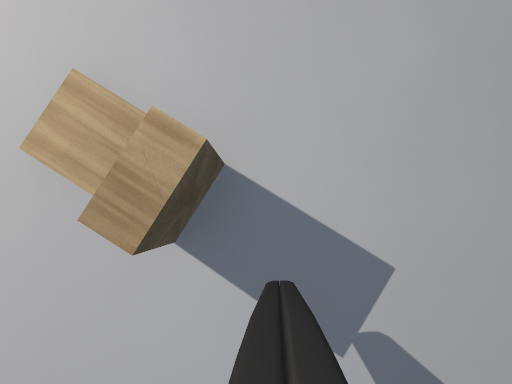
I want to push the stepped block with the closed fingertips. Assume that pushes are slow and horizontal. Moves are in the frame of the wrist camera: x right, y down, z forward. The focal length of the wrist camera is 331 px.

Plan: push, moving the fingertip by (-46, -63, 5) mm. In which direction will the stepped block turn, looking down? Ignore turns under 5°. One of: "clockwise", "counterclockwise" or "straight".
counterclockwise

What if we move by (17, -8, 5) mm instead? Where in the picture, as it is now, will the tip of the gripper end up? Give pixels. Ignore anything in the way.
(319, 264)

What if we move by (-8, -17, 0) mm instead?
(260, 245)

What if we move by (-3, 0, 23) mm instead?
(269, 272)

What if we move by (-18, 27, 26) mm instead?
(239, 326)
